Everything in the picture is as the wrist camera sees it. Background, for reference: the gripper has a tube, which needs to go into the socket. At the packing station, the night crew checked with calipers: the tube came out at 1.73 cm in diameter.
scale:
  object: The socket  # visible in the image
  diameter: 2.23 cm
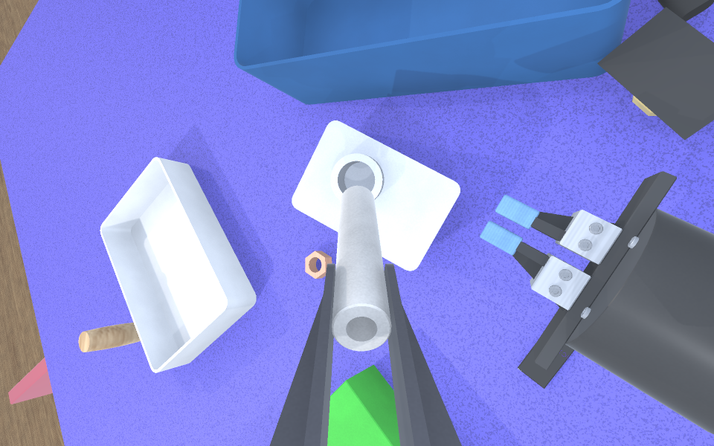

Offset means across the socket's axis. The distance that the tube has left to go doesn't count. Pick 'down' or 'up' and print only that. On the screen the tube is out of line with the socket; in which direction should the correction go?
up
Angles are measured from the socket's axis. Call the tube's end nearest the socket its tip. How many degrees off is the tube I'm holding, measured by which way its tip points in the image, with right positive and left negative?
-10°
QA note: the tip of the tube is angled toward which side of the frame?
Left
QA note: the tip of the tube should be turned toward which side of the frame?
Right
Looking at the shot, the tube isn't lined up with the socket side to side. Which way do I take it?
Left
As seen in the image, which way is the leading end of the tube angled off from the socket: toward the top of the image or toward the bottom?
top
